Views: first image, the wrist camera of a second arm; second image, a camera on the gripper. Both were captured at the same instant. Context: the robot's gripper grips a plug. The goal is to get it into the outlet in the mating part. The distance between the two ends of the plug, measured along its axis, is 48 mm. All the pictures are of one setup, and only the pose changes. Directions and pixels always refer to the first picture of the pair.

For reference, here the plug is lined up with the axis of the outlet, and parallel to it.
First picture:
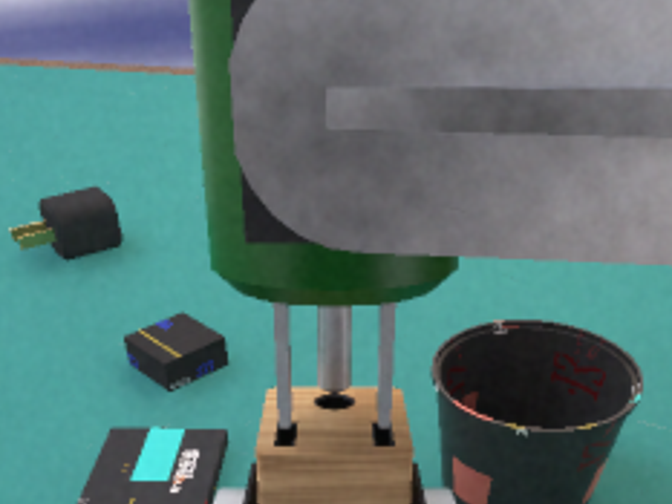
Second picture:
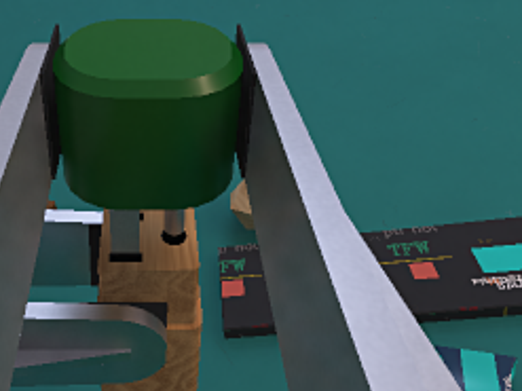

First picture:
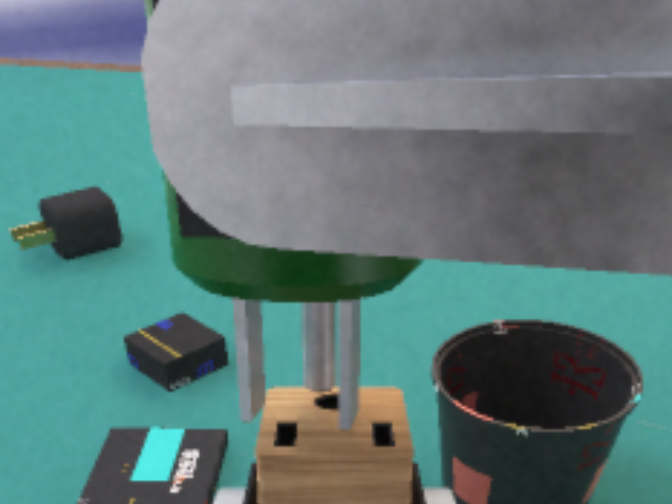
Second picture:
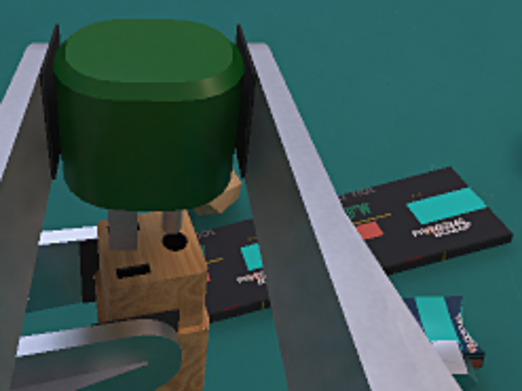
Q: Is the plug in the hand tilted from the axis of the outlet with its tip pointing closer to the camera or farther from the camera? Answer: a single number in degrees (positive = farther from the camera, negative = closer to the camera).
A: -1

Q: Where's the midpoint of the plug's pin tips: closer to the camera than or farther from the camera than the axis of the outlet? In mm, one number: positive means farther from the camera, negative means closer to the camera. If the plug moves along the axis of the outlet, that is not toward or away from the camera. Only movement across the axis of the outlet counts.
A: -0.1
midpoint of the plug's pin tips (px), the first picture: (310, 403)
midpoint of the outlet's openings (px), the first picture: (334, 418)

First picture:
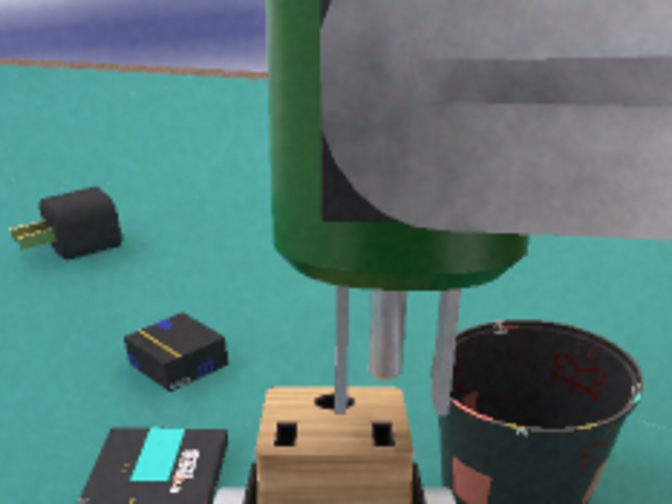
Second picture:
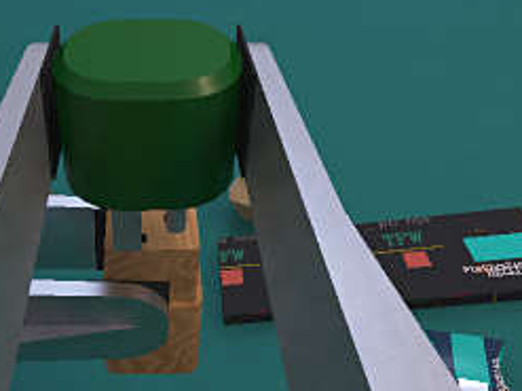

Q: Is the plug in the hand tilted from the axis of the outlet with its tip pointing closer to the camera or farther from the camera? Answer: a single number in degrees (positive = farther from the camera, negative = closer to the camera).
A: +1

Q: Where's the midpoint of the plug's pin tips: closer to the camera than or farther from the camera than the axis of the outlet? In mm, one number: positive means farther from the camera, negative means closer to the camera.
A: 0.0
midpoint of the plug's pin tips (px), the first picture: (387, 391)
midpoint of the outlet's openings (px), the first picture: (334, 418)
